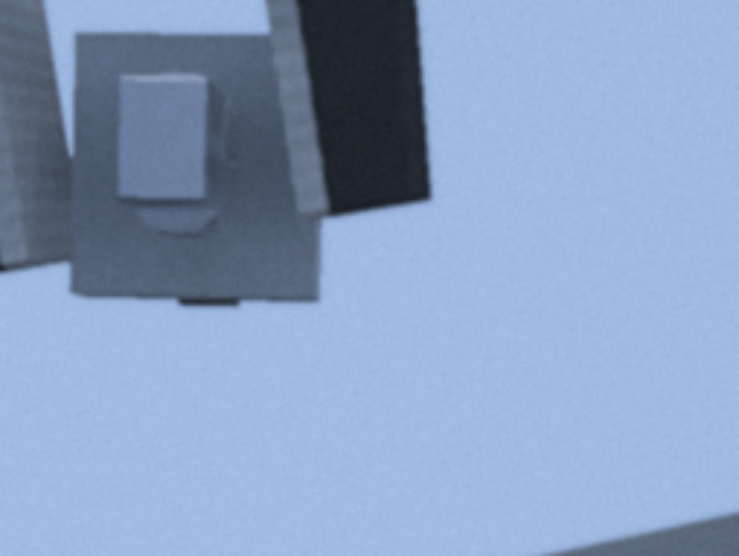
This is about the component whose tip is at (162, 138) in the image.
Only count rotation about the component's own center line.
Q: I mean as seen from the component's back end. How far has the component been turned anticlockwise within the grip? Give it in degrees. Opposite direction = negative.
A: 10
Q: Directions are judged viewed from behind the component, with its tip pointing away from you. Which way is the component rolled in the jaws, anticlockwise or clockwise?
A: Anticlockwise
